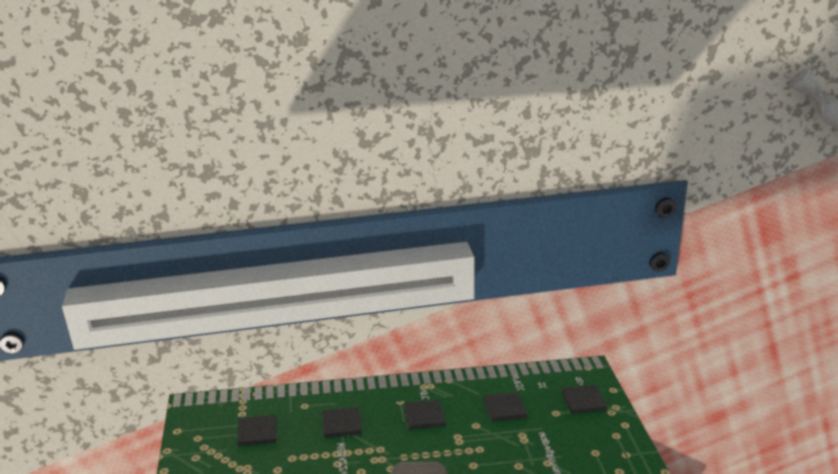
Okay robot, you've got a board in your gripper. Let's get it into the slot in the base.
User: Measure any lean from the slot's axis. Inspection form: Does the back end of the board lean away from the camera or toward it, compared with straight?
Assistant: The back end leans 2° toward the camera.
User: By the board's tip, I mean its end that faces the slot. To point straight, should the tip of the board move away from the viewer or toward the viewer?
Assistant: toward
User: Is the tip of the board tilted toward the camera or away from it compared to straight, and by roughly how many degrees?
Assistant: Away from the camera, 2°
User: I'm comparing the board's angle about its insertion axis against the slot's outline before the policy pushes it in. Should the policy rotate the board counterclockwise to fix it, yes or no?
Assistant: Yes.
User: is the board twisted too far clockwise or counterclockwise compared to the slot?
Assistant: clockwise
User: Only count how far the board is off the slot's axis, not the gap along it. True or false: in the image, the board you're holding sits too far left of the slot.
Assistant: False
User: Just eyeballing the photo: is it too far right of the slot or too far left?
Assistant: It's too far right.
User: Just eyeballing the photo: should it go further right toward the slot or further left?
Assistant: It should go further left.
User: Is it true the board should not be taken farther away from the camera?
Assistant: No
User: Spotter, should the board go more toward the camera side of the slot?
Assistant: No
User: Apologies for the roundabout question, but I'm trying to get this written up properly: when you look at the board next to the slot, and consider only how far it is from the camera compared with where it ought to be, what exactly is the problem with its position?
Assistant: It's too close to the camera
